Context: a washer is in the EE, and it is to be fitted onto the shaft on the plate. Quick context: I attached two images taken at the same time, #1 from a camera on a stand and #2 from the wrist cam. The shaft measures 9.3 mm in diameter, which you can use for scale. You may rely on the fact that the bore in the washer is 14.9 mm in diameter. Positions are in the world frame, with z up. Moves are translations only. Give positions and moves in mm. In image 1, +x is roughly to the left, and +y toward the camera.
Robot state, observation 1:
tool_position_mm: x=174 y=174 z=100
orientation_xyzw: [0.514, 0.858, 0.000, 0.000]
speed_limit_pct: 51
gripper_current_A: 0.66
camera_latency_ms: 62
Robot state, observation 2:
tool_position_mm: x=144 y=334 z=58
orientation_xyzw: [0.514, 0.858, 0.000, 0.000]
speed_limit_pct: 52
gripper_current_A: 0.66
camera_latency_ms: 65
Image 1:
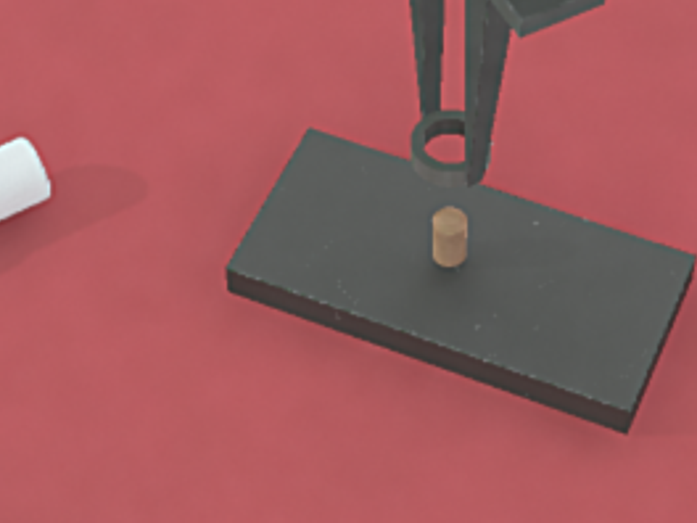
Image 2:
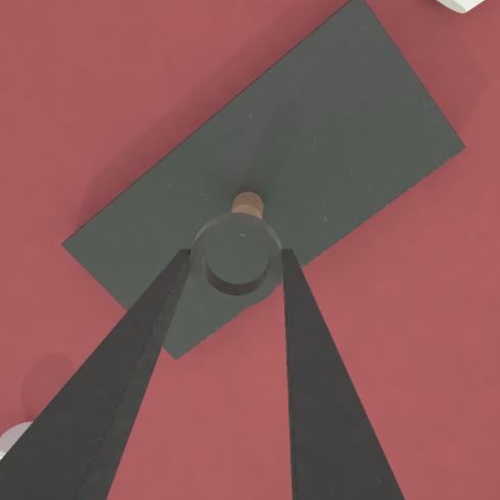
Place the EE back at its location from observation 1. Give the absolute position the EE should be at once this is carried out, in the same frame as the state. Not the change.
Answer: x=174 y=174 z=100
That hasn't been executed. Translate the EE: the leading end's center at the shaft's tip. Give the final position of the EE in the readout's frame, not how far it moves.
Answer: x=144 y=334 z=32
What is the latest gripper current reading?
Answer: 0.66 A
